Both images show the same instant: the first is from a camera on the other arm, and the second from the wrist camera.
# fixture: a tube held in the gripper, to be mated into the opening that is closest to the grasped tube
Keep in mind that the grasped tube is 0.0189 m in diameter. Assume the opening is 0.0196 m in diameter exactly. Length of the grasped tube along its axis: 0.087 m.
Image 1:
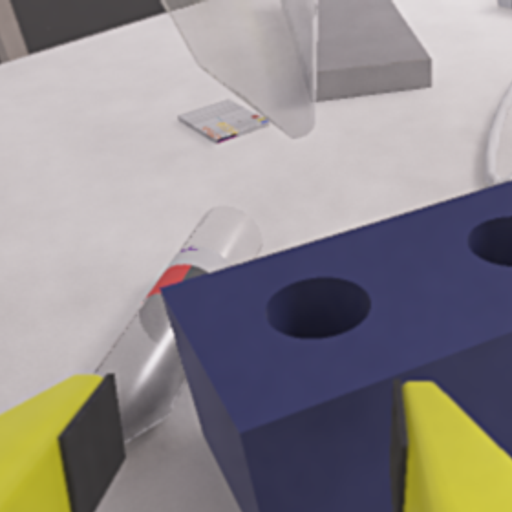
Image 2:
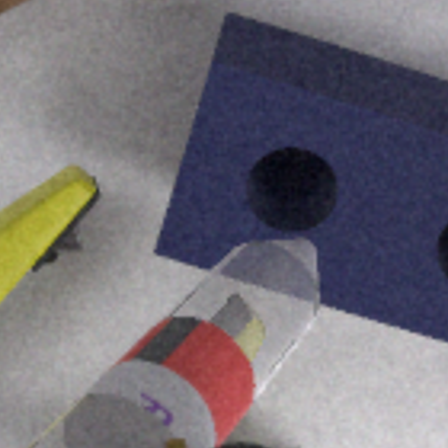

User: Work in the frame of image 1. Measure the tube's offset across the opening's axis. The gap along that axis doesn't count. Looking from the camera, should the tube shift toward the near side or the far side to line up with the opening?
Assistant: Near side
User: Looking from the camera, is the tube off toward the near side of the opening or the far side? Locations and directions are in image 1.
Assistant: Far side
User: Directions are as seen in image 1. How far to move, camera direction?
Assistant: 3.6 mm toward the camera.
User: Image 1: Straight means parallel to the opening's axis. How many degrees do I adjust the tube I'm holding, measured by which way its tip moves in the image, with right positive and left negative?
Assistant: -16.5°
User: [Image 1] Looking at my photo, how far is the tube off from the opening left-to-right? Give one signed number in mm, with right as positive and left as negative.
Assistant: +0.8 mm
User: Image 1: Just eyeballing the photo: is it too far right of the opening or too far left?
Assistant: It's too far right.
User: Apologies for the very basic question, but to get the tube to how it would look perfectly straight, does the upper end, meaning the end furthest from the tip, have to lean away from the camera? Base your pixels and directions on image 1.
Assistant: Yes
